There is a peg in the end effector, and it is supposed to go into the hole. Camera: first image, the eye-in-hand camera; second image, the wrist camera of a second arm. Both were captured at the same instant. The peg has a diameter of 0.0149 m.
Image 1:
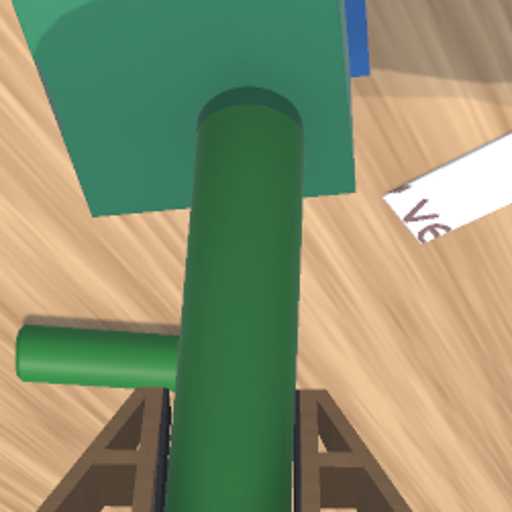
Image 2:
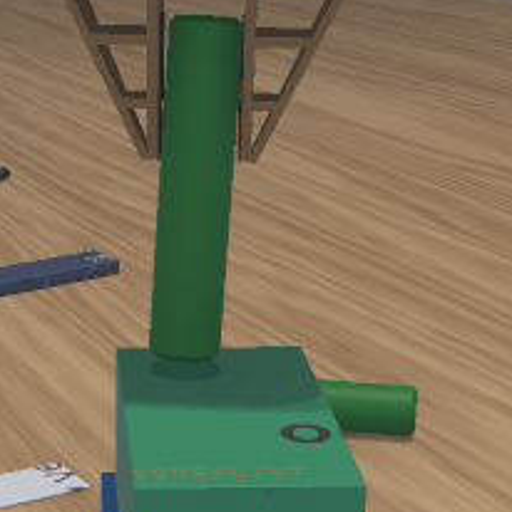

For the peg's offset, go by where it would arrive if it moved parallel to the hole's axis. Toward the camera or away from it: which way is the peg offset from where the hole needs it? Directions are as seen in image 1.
Toward
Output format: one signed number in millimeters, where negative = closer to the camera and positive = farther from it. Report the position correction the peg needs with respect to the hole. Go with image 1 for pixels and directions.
2.1
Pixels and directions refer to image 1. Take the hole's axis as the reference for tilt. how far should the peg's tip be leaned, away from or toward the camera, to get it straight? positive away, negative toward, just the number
+9.7°
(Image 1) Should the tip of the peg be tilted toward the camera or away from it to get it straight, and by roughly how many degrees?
Away from the camera, 9.7°
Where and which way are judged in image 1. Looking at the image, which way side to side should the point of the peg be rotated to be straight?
Left
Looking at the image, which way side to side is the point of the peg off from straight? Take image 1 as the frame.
Right
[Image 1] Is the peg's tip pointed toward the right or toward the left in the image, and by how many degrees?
Toward the right, 1.7°
